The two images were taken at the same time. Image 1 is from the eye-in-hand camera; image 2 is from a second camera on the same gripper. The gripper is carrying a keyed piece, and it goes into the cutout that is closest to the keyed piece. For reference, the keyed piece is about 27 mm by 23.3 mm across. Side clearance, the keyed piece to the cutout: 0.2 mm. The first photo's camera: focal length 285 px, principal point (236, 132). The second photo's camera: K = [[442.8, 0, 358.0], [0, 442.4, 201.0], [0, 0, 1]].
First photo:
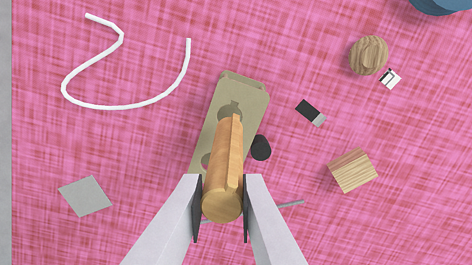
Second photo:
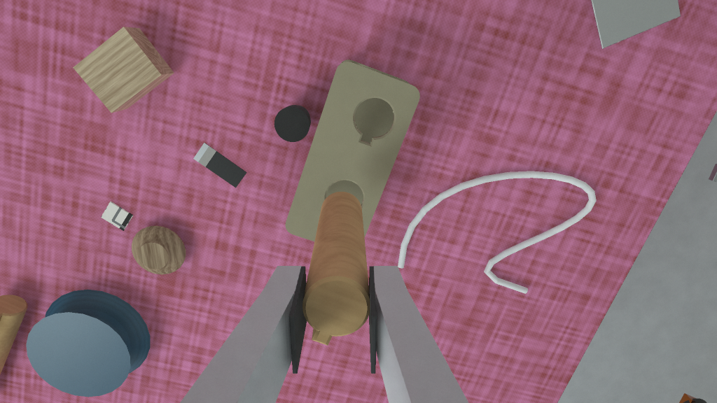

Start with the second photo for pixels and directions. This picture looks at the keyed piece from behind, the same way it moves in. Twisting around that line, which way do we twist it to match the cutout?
Counterclockwise.
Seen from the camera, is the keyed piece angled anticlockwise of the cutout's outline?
No
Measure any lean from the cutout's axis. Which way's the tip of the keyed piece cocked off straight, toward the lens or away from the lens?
Away
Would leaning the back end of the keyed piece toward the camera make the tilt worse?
Yes
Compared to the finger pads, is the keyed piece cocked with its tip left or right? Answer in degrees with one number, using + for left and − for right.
+1.2
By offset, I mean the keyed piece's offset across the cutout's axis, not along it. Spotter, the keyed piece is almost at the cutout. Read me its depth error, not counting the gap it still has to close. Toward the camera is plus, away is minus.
+1.8 mm
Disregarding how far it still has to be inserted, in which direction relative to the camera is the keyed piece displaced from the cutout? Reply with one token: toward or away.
toward
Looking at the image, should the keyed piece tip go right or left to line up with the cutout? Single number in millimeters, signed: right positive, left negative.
+1.4
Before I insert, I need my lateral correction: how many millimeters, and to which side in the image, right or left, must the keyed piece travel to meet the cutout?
1.4 mm, right
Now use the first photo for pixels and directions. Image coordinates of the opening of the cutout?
(229, 117)
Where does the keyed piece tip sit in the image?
(229, 128)
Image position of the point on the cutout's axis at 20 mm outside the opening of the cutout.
(228, 124)
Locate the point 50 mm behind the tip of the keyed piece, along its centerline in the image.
(226, 155)
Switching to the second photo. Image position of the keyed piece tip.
(341, 210)
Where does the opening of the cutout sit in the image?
(344, 198)
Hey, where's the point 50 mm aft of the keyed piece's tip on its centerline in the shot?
(339, 243)
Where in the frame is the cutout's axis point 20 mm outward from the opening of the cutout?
(343, 209)
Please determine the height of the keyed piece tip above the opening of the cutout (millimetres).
26.8 mm
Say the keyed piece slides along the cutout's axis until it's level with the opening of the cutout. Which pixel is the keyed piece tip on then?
(342, 195)
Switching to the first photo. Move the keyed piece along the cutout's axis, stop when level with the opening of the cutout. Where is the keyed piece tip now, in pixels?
(230, 119)
